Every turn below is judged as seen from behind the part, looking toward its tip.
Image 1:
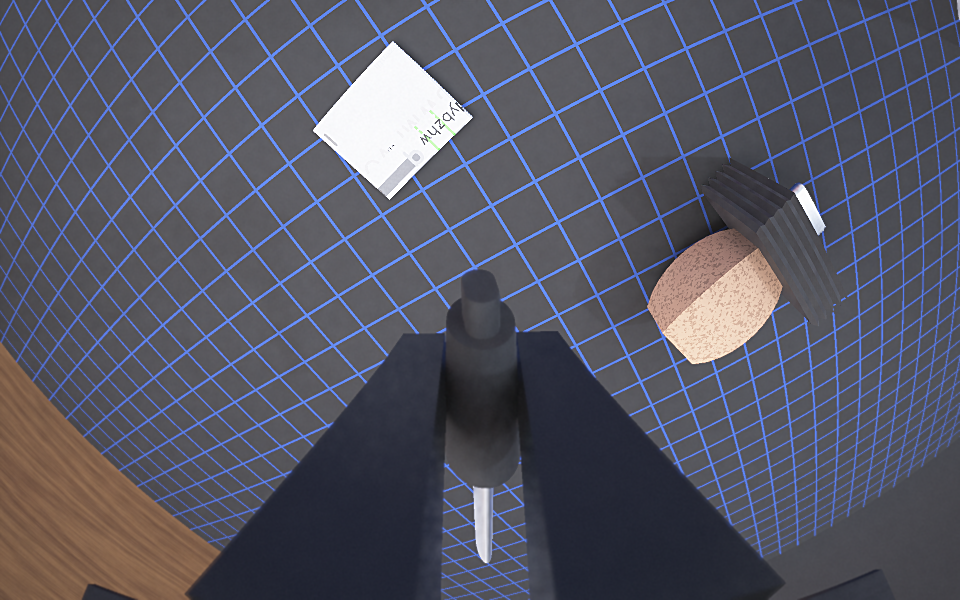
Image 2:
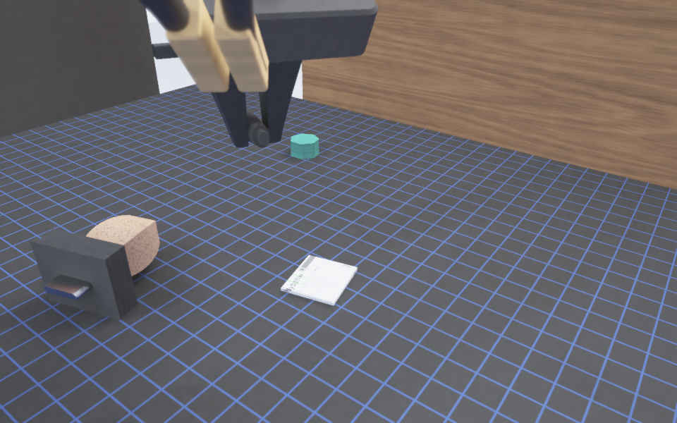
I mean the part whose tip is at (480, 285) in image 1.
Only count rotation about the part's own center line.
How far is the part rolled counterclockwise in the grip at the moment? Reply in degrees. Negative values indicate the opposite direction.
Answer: -8
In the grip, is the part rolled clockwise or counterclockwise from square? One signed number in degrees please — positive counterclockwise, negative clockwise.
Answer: -8
